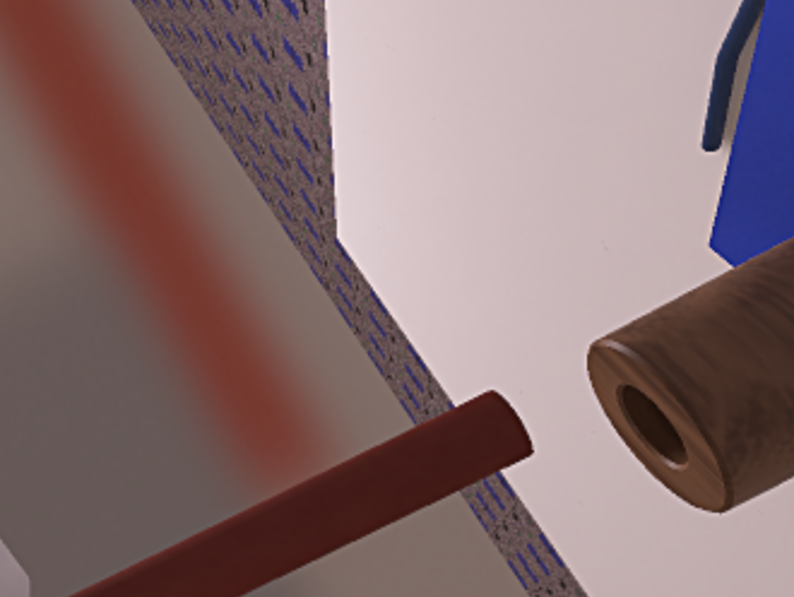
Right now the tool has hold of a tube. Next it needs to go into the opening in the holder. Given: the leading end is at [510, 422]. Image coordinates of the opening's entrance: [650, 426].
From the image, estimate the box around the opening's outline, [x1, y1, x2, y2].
[618, 387, 685, 466]
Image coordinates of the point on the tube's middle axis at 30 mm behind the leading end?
[202, 572]
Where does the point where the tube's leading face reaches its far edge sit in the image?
[502, 428]
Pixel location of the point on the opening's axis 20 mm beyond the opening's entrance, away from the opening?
[444, 533]
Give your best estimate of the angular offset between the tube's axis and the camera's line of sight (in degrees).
74°
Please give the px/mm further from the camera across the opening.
4.3
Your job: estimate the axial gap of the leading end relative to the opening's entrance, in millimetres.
10.5 mm
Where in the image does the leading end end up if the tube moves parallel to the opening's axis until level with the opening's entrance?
[619, 365]
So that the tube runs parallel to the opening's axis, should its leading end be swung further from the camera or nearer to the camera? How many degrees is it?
Nearer, 1°
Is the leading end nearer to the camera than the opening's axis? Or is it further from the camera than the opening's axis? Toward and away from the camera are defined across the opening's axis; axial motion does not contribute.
Nearer
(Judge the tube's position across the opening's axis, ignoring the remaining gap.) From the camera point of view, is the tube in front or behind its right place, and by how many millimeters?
In front, 2.6 mm
